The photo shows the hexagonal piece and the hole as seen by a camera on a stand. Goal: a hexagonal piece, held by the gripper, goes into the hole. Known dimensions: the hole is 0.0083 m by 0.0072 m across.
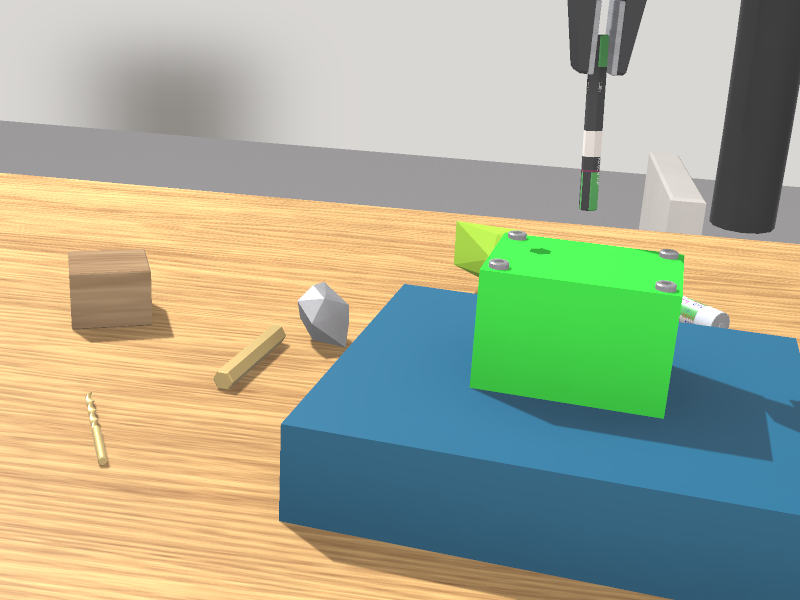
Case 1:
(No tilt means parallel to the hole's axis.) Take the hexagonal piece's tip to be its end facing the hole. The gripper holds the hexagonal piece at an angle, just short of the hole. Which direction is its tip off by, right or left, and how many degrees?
Right, 3 degrees

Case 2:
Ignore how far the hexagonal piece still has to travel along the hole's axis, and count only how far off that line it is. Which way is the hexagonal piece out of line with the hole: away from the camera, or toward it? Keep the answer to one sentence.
It is out of line away from the camera.

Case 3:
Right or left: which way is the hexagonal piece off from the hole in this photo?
It's off to the right.

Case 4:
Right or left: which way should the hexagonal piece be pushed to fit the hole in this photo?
It should be pushed to the left.

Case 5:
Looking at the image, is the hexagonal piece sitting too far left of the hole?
No

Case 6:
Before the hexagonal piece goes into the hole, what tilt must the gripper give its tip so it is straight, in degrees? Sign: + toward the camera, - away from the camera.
-6°

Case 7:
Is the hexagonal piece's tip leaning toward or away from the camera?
It's leaning toward the camera.

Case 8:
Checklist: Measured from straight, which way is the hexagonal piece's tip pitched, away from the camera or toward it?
The tip is pitched 6° toward the camera.
